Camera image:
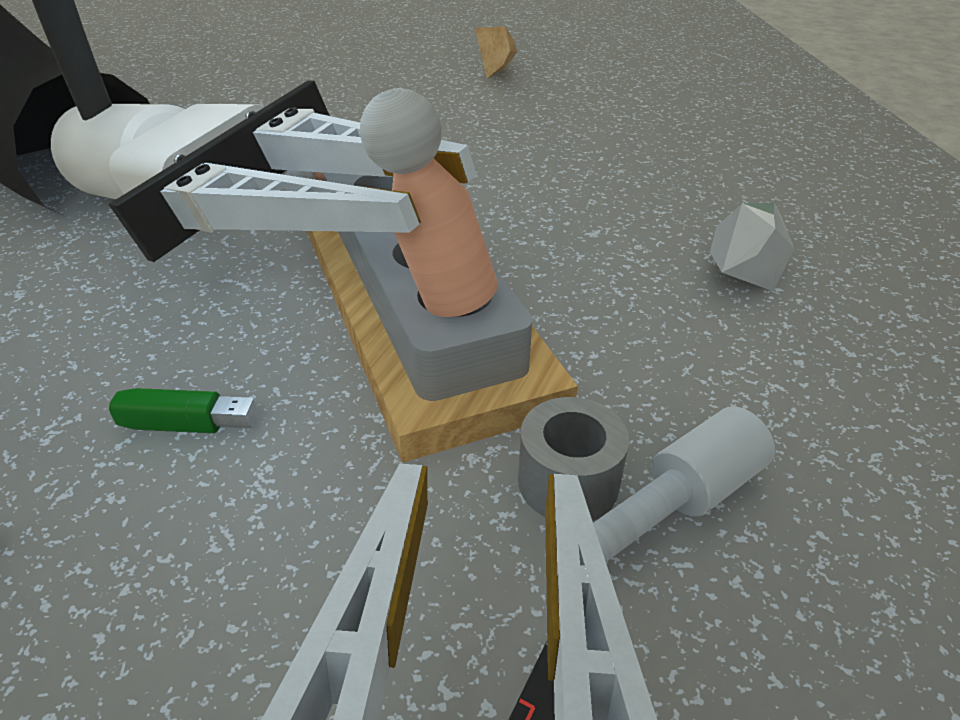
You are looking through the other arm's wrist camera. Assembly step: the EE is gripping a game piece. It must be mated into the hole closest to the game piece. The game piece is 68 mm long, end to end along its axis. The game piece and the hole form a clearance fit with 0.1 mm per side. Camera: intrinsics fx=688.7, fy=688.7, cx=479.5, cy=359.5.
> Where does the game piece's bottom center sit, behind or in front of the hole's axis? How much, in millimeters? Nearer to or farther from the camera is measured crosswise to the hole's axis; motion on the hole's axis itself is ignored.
in front, 4.8 mm
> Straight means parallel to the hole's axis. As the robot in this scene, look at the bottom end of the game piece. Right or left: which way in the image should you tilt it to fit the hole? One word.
left
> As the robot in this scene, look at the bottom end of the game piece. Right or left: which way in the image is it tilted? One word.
right
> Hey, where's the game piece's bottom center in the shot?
(461, 293)
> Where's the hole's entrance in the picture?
(454, 294)
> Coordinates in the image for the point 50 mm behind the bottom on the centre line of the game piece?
(409, 154)
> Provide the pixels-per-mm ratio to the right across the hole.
3.0
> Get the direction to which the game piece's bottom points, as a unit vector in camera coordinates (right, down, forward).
[0.28, 0.73, 0.62]
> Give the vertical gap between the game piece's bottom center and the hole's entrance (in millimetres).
3.6 mm
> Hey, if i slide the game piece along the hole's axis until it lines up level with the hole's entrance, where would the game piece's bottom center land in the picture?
(461, 302)
